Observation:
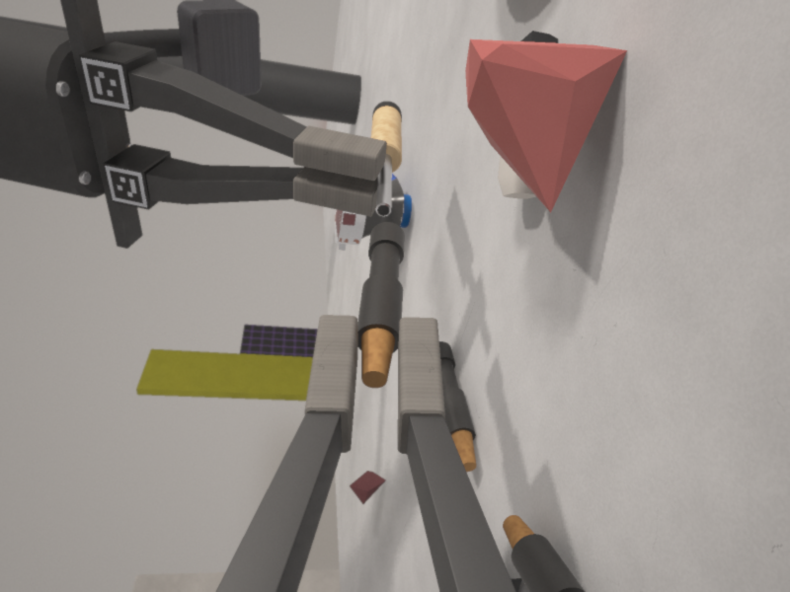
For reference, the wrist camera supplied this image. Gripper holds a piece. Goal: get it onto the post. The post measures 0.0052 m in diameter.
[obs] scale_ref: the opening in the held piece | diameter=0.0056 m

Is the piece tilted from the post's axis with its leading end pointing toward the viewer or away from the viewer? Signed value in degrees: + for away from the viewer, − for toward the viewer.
-1
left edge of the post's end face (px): [377, 210]
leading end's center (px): [387, 236]
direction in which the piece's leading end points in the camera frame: [0.03, -0.63, 0.78]

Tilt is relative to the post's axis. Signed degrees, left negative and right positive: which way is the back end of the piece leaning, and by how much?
-2°

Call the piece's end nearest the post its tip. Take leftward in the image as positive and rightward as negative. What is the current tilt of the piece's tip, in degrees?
-2°

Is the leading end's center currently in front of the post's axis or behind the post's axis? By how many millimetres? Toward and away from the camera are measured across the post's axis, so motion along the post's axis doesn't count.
behind, 5.7 mm

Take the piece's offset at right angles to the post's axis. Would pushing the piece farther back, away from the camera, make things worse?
Yes
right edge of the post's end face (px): [389, 210]
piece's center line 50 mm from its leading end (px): [378, 340]
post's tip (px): [383, 210]
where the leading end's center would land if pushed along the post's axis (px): [388, 225]
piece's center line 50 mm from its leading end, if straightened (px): [385, 337]
